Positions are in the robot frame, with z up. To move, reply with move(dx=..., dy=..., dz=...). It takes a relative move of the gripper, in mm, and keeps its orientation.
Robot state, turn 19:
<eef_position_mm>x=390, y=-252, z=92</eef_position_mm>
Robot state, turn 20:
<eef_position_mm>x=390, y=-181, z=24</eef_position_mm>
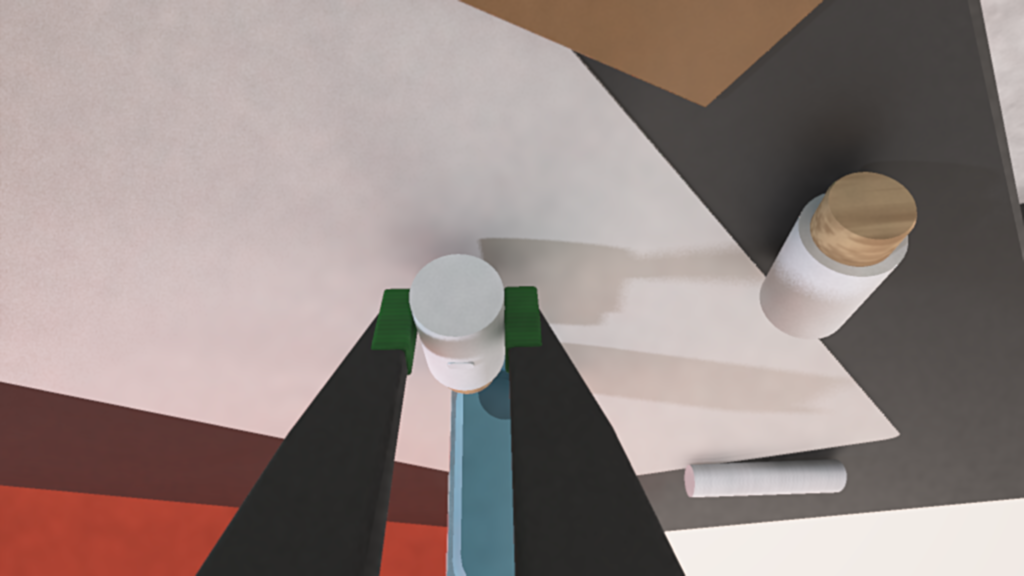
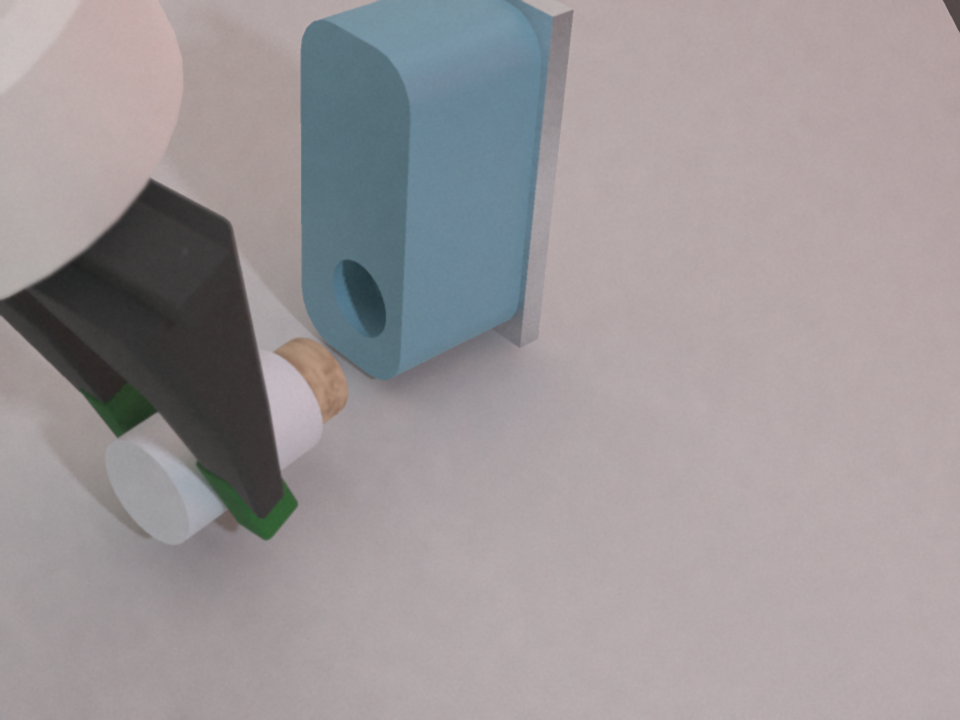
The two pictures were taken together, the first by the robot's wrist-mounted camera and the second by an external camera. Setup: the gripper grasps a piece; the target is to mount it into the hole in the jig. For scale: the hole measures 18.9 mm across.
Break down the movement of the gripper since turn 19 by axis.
x=0, y=71, z=-68
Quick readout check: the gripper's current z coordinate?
24 mm
